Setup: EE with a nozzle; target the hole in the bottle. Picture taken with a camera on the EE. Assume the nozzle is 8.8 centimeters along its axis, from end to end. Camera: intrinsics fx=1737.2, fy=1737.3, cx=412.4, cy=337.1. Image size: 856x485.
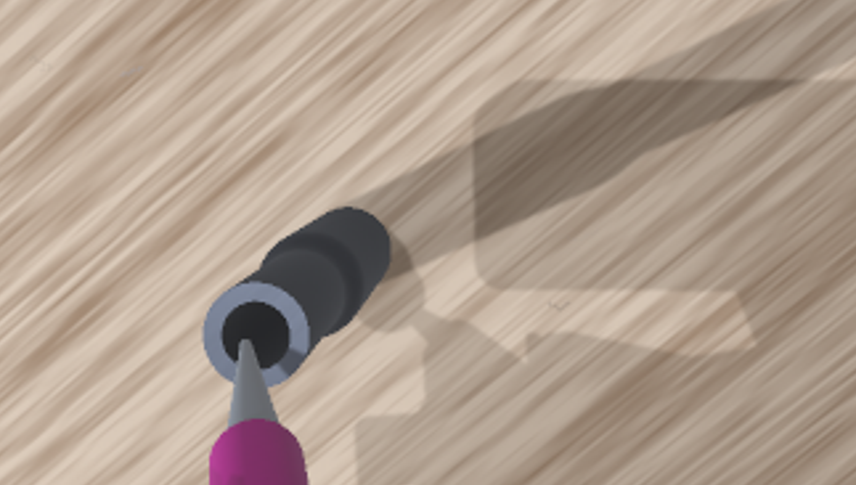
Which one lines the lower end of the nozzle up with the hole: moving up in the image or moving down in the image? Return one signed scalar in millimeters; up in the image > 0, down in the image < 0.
0
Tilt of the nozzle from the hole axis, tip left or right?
left
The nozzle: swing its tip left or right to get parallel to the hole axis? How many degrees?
right, 10 degrees
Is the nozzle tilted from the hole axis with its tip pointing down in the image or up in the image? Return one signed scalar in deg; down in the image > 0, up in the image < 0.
-6
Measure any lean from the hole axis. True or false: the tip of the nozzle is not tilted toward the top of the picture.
False
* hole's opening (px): (255, 335)
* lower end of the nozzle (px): (245, 343)
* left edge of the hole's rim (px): (221, 335)
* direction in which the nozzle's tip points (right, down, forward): [-0.11, -0.23, 0.97]
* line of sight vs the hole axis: 11 degrees
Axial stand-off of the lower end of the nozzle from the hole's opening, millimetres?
Can't tell exactly when looking along the axis: about 0 to 19 mm. A side view would settle it.
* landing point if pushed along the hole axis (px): (256, 334)
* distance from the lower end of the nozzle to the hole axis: 0 mm
